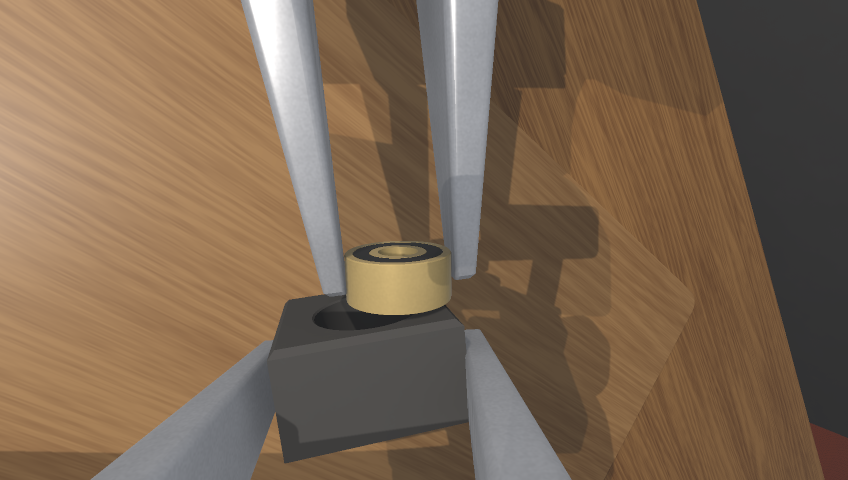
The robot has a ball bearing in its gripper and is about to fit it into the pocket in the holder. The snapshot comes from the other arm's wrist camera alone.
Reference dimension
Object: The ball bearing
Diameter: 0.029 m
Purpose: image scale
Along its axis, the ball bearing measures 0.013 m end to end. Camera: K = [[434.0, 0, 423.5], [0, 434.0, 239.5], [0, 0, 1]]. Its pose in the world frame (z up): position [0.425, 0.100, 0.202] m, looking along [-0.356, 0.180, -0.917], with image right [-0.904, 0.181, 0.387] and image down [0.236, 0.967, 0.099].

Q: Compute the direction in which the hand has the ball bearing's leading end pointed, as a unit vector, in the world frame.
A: [0.15, 0.99, -0.08]
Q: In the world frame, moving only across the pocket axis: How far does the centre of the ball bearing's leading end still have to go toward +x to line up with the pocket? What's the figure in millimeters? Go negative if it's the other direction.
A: 8.7
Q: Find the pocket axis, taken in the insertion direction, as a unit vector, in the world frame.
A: [0.08, 1.00, -0.03]
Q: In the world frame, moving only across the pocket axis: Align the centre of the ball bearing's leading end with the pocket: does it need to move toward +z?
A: No
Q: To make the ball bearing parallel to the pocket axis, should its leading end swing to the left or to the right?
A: Right
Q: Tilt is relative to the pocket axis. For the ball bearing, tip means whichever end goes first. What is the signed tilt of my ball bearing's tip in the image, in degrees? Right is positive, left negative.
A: -4.6°
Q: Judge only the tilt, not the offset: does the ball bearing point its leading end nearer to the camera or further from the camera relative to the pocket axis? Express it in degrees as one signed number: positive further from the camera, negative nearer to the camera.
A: 2.0
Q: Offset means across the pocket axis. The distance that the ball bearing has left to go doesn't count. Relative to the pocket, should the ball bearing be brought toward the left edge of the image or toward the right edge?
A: It should be brought toward the left edge.
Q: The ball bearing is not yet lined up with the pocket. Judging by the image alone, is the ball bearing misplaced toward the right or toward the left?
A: Toward the right
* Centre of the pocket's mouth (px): (368, 308)
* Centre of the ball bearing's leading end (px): (399, 295)
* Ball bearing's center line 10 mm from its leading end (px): (398, 261)
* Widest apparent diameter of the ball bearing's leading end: 104 px
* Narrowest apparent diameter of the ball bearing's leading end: 34 px
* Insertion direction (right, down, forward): [0.10, 0.98, 0.17]
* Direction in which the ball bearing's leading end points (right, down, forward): [0.01, 0.98, 0.20]
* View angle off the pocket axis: 71.9°
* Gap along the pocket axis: 2.4 mm
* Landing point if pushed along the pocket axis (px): (400, 304)
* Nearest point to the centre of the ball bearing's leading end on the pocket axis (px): (367, 300)
